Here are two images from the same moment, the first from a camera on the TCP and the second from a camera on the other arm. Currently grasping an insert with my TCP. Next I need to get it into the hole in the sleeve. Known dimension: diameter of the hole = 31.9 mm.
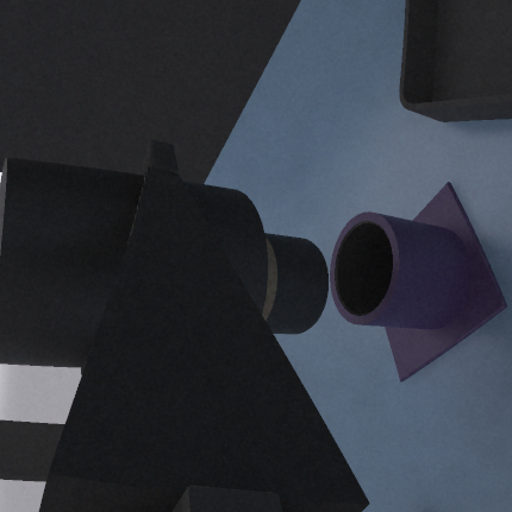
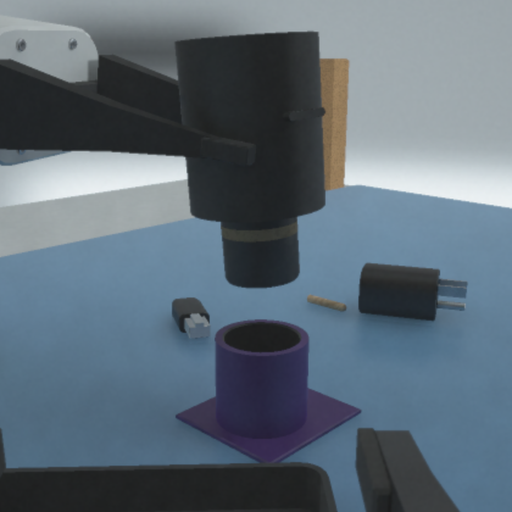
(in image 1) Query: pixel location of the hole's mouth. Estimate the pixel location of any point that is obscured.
[361, 268]

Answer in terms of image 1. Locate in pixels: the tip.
[300, 286]

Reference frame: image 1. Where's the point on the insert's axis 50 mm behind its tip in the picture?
[158, 274]

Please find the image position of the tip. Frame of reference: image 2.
[262, 277]

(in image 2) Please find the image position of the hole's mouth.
[261, 336]

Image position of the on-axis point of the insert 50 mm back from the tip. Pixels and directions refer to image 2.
[254, 159]

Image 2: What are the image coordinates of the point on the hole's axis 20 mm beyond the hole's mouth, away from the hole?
[262, 291]

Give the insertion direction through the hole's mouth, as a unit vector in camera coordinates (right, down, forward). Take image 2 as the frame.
[0.00, 0.96, 0.27]

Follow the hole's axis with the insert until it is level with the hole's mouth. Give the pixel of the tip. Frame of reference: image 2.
[262, 328]

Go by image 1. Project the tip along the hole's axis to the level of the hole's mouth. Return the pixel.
[356, 292]

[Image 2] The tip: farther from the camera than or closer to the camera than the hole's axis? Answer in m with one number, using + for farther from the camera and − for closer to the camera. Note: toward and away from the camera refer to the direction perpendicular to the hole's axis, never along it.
0.009

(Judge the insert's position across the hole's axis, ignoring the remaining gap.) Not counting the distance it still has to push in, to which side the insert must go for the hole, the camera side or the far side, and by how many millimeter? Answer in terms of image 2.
To the camera side, 9 mm.

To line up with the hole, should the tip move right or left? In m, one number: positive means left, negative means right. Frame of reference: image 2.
0.000

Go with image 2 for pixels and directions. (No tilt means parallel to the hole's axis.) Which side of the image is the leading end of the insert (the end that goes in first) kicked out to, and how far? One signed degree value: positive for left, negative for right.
-4°

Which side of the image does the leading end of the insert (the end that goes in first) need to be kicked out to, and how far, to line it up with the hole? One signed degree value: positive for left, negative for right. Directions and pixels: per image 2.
4°

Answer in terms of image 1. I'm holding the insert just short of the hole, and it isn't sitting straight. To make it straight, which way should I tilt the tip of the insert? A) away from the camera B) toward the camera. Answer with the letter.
B

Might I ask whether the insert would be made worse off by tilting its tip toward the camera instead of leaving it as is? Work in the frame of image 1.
No
